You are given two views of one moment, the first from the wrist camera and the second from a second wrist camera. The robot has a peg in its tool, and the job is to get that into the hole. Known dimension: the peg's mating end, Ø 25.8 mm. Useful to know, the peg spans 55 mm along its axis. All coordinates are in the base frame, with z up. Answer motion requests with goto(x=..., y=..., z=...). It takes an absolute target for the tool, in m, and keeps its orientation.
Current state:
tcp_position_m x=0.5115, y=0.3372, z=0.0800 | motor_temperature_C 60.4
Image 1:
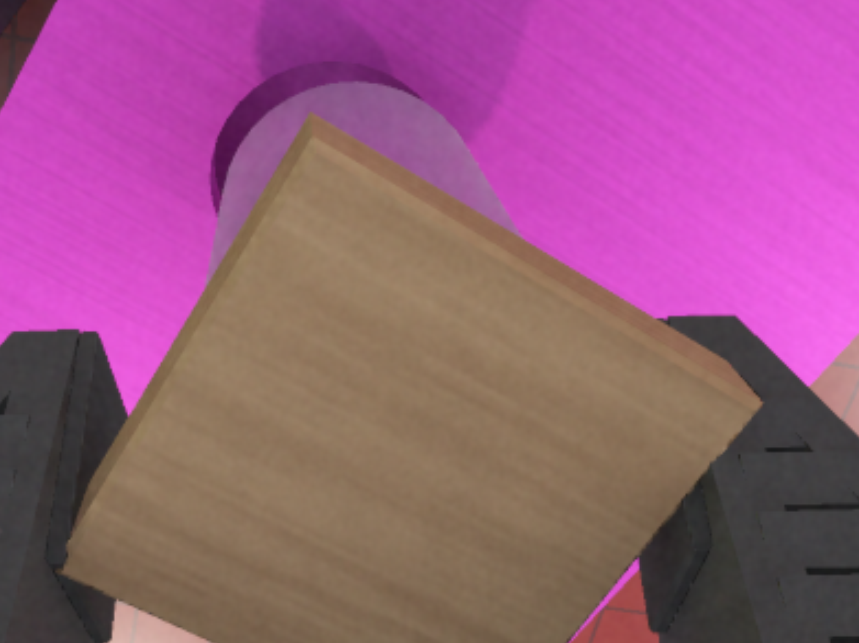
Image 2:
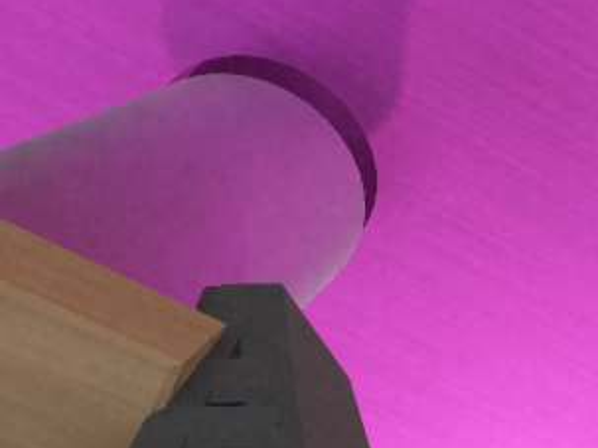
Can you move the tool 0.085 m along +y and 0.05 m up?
goto(x=0.5115, y=0.4222, z=0.1300)

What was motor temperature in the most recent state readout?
60.4 C

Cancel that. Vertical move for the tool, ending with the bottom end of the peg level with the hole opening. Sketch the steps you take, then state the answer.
Now at x=0.5115, y=0.3372, z=0.0800
Move by x=0.0000, y=0.0000, z=-0.0097
x: 0.5115 + 0.0000 = 0.5115
y: 0.3372 + 0.0000 = 0.3372
z: 0.0800 - 0.0097 = 0.0703
Final answer: goto(x=0.5115, y=0.3372, z=0.0703)
